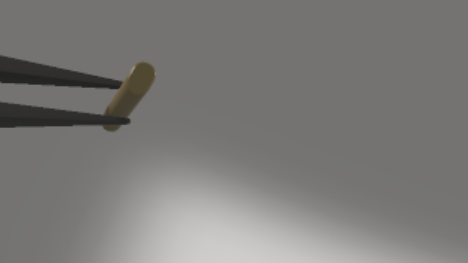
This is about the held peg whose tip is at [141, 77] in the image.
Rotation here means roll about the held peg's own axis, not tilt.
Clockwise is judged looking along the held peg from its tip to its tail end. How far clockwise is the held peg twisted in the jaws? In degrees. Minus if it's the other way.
18
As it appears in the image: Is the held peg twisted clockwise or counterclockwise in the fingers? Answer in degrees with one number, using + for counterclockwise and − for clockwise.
-18
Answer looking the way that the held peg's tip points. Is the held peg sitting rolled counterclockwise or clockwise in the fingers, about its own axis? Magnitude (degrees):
counterclockwise, 18°
